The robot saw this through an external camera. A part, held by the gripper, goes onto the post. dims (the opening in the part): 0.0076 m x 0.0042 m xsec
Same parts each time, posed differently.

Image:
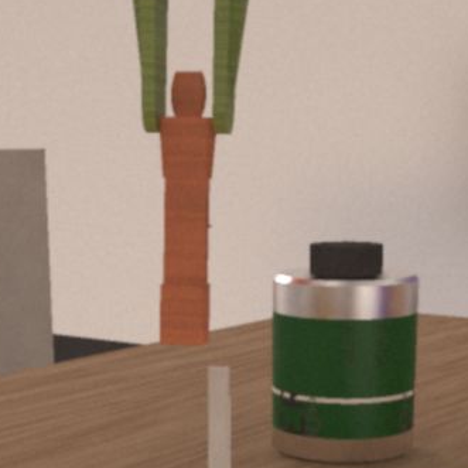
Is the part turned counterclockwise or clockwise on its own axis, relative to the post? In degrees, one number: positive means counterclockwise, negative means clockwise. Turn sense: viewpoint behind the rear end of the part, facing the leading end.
-2
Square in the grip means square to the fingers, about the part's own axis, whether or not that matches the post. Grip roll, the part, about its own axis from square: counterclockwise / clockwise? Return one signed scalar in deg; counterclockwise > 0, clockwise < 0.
0
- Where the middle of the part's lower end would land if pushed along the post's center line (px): (184, 371)
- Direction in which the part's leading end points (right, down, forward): [-0.02, 0.97, 0.25]

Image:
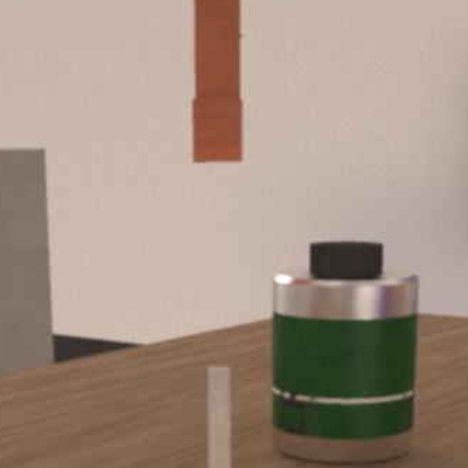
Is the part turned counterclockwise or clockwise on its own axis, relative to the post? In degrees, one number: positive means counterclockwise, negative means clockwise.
0
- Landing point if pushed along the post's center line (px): (218, 367)
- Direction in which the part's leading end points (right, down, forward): [0.01, 0.96, 0.28]

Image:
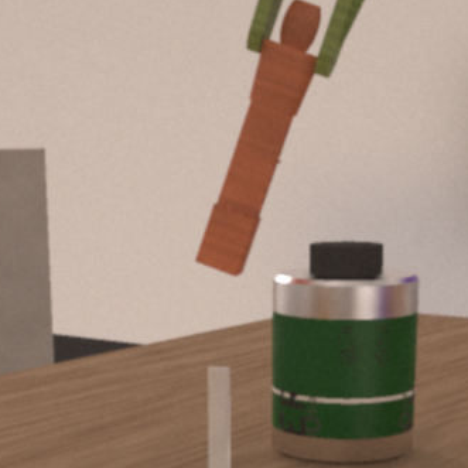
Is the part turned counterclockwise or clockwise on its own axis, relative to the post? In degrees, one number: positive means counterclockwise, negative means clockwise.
-3
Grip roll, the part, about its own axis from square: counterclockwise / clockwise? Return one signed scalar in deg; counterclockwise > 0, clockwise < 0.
0
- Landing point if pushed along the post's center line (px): (219, 369)
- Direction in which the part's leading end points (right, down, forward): [-0.32, 0.89, 0.33]

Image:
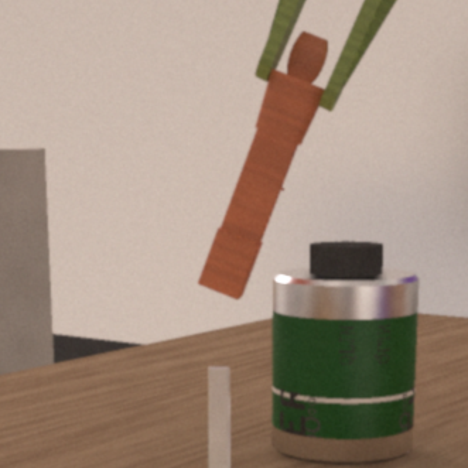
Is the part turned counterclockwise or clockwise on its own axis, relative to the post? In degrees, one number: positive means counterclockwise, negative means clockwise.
0
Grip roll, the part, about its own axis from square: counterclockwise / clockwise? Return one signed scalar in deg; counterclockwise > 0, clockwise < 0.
0
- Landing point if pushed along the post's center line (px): (220, 366)
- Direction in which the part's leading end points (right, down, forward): [-0.35, 0.88, 0.31]

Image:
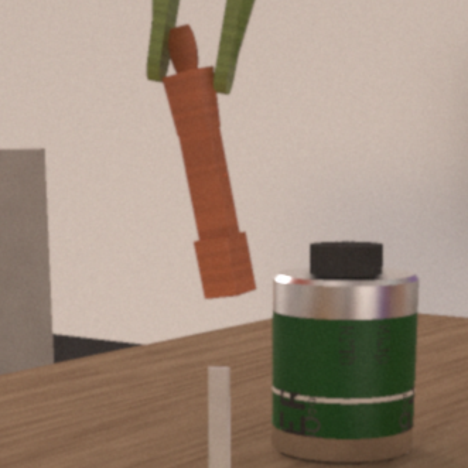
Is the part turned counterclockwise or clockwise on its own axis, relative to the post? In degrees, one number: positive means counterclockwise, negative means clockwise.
-31
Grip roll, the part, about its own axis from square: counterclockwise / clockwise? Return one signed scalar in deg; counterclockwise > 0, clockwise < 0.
-30
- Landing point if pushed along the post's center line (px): (230, 367)
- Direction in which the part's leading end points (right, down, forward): [0.19, 0.95, 0.26]

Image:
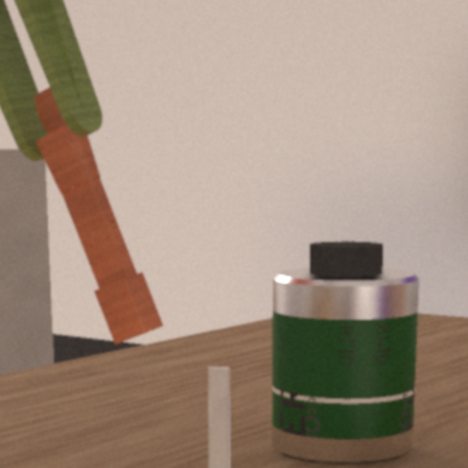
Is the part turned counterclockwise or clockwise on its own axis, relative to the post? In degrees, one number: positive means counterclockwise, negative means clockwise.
-25
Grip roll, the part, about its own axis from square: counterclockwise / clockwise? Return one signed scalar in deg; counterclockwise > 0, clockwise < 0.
0
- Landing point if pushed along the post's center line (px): (140, 366)
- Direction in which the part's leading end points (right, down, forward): [0.36, 0.92, 0.15]

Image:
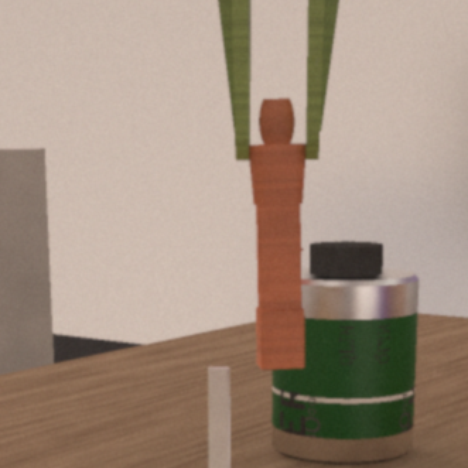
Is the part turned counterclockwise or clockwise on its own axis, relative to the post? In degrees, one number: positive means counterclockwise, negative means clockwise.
16
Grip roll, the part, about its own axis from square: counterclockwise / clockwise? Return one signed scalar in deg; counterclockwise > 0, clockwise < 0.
11
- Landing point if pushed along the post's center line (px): (280, 369)
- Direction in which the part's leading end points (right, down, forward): [0.03, 0.96, 0.29]

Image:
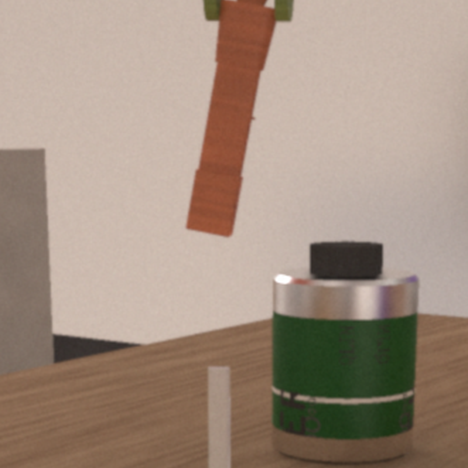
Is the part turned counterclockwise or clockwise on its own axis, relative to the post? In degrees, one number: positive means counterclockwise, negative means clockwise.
1
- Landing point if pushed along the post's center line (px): (210, 365)
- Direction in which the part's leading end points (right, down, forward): [-0.18, 0.94, 0.29]
